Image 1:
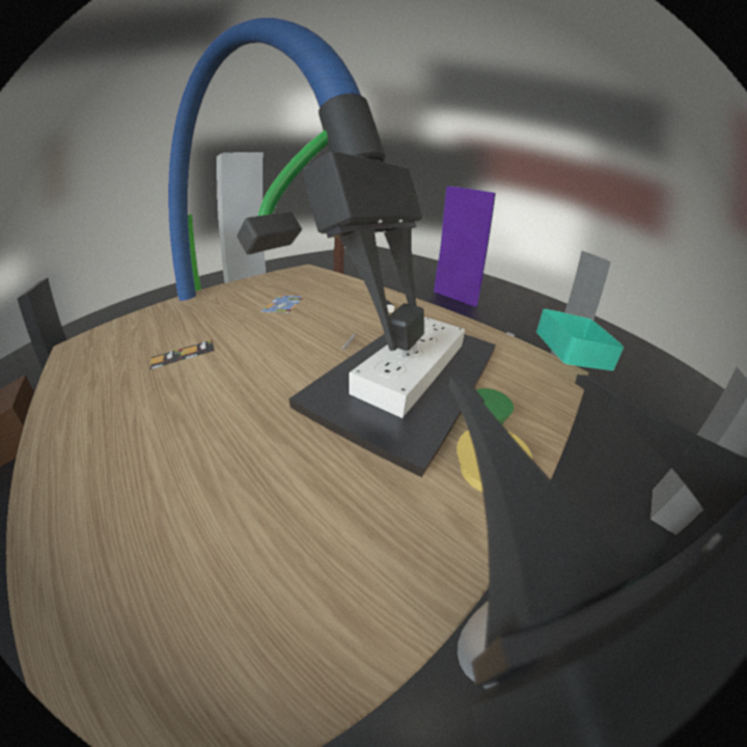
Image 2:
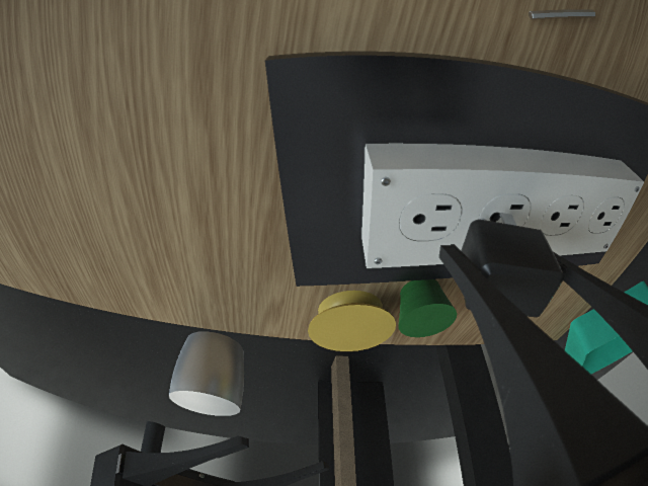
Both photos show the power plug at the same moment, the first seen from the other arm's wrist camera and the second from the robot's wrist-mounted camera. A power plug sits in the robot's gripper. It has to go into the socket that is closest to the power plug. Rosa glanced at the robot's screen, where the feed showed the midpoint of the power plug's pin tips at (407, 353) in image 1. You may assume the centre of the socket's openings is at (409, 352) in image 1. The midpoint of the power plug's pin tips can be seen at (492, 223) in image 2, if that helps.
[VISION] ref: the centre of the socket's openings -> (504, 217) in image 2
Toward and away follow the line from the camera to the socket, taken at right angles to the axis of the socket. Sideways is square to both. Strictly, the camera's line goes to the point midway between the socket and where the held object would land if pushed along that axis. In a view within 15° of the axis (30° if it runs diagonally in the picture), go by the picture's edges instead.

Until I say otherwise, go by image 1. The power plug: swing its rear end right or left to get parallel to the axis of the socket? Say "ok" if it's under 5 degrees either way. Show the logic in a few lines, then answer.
Tip at (407, 353)
30 mm back along its center line: (405, 329)
If it were straight, that would be at (410, 327)
The difference has a component of 4.8 px left
At about 1.02 px/mm, that's 4.8 / 1.02 = 4.7 mm
Its rear end leans asin(4.7 / 30) = 9° that way, so its tip points right
Answer: right
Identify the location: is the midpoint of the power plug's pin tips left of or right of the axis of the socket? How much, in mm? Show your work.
Tip at (407, 353), socket at (409, 352)
Gap along the axis ≈ 2.8 mm
Pushed straight in, it lands at (407, 355)
Its miss has a component of 1.7 px left
Scale that way ≈ 0.95 px/mm
Offset = 1.7 / 0.95 = 1.8 mm
Answer: 1.8 mm left
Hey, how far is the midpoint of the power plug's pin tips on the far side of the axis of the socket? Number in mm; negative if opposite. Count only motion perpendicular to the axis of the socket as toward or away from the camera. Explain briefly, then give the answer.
Image 1: tip at (407, 353), socket at (409, 352)
Image 2: tip at (492, 223), socket at (504, 217)
Let g be the gap along the axis, d the offset away from image 1's camera, and s the offset to the right in image 1
s ≈ -1.8 mm
In image 1 it looks -1.5 mm out along the axis: 0.88 g + 0.48 d = -1.5
In image 2 it looks -7.1 mm across the axis (right is positive): 0.93 d - 0.36 s = -7.1
Solving: g = 2.8 mm, d = -8.3 mm
Answer: -8.3
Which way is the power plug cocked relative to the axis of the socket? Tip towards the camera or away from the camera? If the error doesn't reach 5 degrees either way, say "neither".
away
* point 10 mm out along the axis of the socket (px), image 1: (410, 343)
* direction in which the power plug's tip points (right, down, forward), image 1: [0.13, 0.74, 0.66]
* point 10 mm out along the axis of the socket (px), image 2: (513, 230)
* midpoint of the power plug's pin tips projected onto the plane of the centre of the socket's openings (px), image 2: (490, 219)
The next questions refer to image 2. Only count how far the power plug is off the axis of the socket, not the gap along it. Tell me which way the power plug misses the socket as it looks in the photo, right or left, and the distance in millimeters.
Left, 7.2 millimeters
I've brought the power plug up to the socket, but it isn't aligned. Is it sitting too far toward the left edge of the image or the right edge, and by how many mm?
The left edge, 7.2 mm
